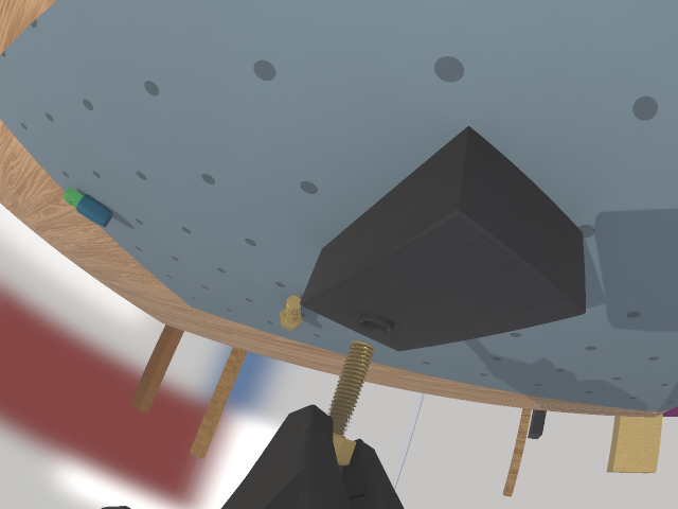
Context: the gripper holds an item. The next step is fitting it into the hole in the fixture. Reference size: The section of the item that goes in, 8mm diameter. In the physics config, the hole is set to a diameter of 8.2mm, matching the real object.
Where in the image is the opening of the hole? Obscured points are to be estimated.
[374, 327]
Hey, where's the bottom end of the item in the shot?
[363, 345]
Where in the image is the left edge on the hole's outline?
[362, 323]
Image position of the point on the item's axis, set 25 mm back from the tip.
[337, 421]
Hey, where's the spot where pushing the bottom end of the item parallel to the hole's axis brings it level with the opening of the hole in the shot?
[369, 326]
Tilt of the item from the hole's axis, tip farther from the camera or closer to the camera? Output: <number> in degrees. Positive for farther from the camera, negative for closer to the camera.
0
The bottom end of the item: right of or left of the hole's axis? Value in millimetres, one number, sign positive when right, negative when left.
-2
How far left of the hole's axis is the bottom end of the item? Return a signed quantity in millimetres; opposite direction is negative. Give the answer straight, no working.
2
